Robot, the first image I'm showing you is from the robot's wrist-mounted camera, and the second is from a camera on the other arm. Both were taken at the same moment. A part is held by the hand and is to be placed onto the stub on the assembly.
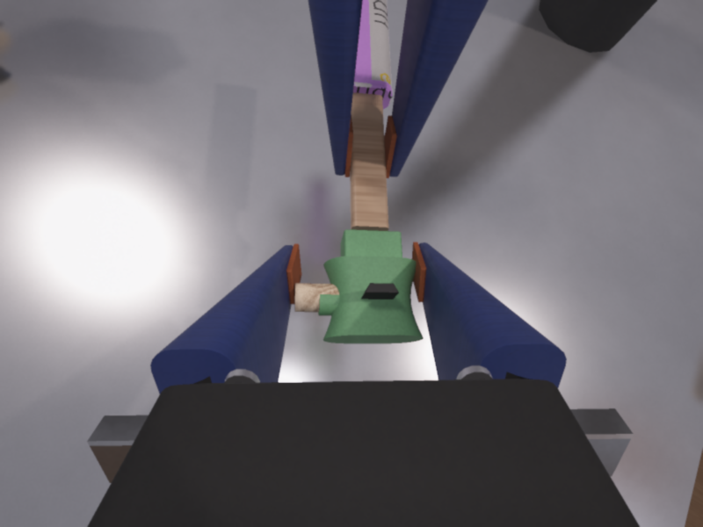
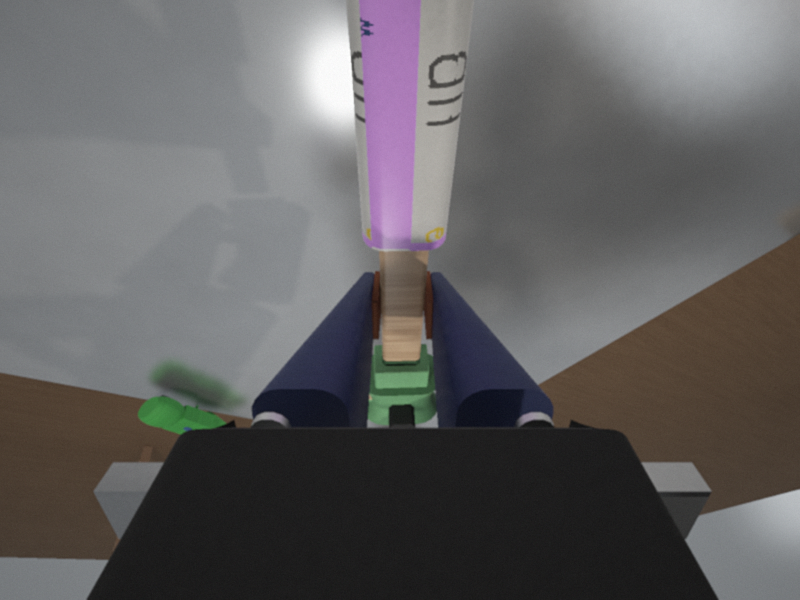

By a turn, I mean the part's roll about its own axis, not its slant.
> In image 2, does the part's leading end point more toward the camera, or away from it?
toward

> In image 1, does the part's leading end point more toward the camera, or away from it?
away

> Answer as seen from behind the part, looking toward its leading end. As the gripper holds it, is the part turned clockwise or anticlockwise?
clockwise

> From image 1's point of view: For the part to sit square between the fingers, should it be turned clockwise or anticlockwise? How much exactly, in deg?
9° anticlockwise

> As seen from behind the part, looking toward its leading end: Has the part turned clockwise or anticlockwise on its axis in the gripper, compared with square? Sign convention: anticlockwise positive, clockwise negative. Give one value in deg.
-9
